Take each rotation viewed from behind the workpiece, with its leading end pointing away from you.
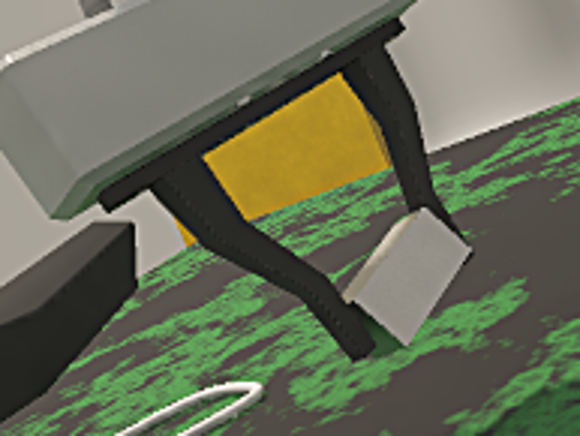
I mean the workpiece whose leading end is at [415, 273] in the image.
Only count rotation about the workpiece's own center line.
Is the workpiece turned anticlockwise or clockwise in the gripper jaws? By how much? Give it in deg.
12° clockwise
